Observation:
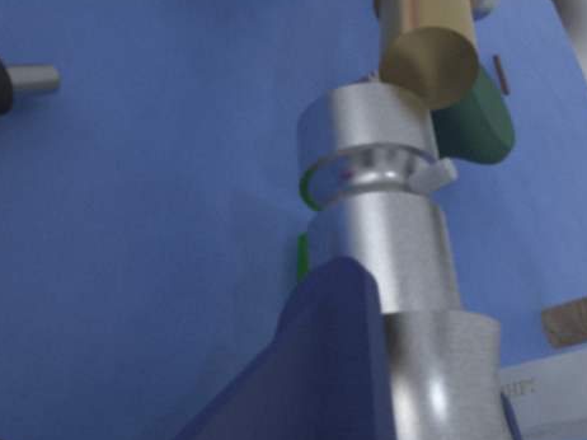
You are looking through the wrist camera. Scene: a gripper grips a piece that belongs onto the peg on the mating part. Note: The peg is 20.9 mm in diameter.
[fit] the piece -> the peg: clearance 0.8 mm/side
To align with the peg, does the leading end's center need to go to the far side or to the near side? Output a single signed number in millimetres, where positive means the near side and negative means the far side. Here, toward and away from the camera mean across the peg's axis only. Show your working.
Leading end at [363, 130], peg at [428, 71]
Gap along the axis ≈ 5.2 mm
Pushed straight on, it lands at [364, 114]
Its miss has a component of 40.3 px to the far side
Scale that way ≈ 3.69 px/mm
Offset = 40.3 / 3.69 = 10.9 mm
Answer: 10.9
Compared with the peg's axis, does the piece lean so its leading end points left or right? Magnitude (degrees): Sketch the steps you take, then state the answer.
Leading end at [363, 130]
50 mm back along its center line: [391, 353]
If it were straight, that would be at [355, 338]
The difference has a component of 34.8 px right
At about 5.79 px/mm, that's 34.8 / 5.79 = 6.0 mm
Its back end leans asin(6.0 / 50) = 7° that way, so its leading end points left
Answer: 7° left
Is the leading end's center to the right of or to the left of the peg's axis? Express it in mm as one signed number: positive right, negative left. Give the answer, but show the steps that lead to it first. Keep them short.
Leading end at [363, 130], peg at [428, 71]
Gap along the axis ≈ 5.2 mm
Pushed straight on, it lands at [364, 114]
Its miss has a component of 64.5 px left
Scale that way ≈ 4.6 px/mm
Offset = 64.5 / 4.6 = 14.0 mm
Answer: -14.0
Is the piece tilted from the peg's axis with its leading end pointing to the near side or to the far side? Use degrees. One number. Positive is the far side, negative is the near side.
-9
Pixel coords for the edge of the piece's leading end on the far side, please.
[366, 167]
